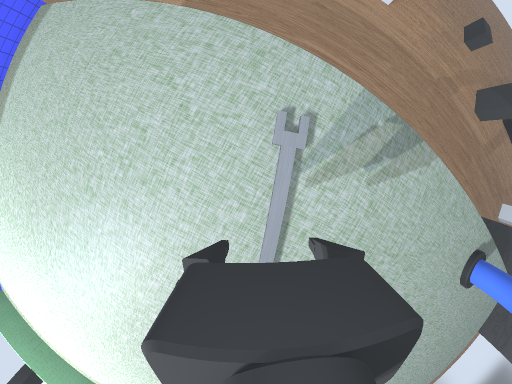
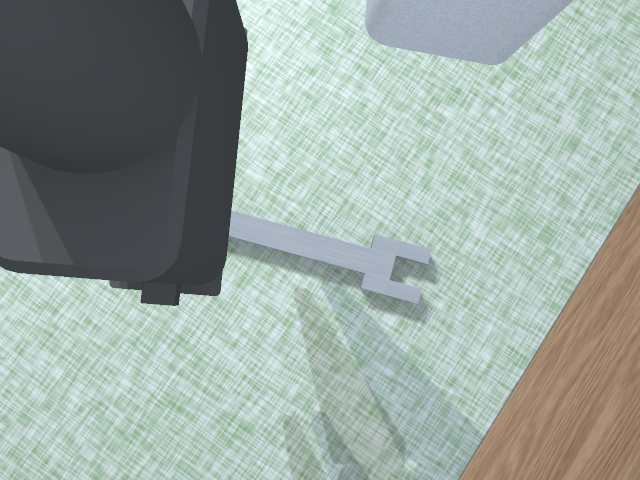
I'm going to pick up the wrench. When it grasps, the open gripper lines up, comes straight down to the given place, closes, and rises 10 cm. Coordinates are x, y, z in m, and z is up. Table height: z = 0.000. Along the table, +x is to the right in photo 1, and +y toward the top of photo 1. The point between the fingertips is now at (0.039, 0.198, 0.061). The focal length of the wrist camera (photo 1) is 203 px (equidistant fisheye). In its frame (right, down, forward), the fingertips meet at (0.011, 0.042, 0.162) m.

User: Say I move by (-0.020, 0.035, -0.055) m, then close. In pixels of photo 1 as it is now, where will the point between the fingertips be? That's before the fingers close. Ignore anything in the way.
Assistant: (246, 190)

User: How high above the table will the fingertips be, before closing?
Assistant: 0.006 m

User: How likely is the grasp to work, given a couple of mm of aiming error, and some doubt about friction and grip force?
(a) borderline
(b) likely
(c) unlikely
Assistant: c
